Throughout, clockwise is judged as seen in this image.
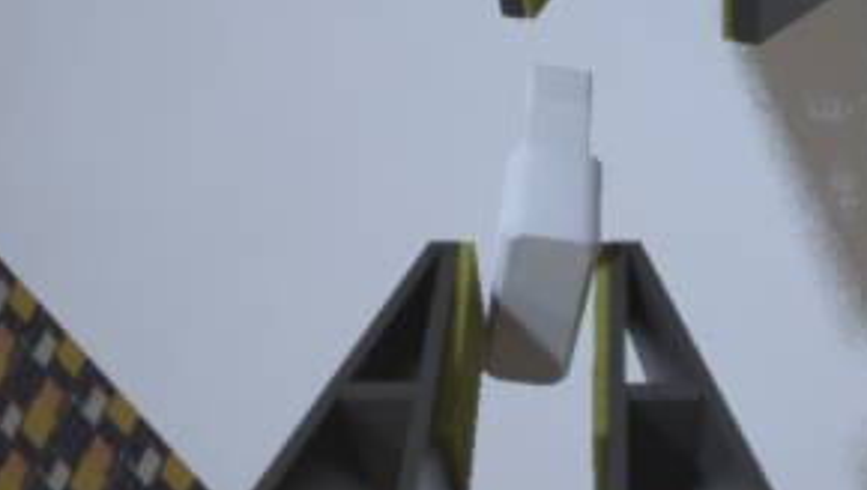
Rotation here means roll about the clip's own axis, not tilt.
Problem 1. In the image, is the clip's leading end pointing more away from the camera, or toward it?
away

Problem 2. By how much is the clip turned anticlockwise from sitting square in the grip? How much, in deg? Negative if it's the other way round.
-10.9
